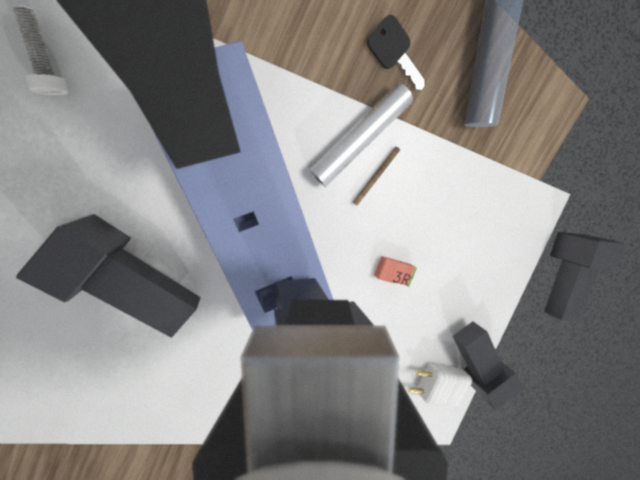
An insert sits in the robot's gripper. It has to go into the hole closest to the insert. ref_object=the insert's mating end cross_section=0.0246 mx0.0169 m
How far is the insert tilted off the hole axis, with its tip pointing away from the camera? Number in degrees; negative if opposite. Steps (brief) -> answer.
Tip at [296, 292]
10 mm back along its center line: [298, 298]
If it were straight, that would be at [298, 299]
The difference has a component of 1.1 px closer to the camera
At about 1.49 px/mm, that's 1.1 / 1.49 = 0.7 mm
Its tail end leans asin(0.7 / 10) = 4° that way, so its tip points farther from the camera
Answer: 4
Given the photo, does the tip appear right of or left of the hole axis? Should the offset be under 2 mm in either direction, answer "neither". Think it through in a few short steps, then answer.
Tip at [296, 292], hole at [277, 294]
Gap along the axis ≈ 4.9 mm
Pushed straight in, it lands at [294, 288]
Its miss has a component of 17.8 px right
Scale that way ≈ 1.58 px/mm
Offset = 17.8 / 1.58 = 11.3 mm
Answer: Right
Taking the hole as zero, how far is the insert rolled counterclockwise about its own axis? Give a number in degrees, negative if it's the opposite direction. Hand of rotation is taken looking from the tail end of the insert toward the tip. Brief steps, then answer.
Across its tip, its midline runs from [276, 293] to [315, 290]
Matched to the hole, that would run from [277, 300] to [314, 284]
So it's rolled about 20° clockwise
Answer: -20
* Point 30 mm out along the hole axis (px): [284, 319]
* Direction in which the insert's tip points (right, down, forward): [-0.23, -0.20, 0.95]
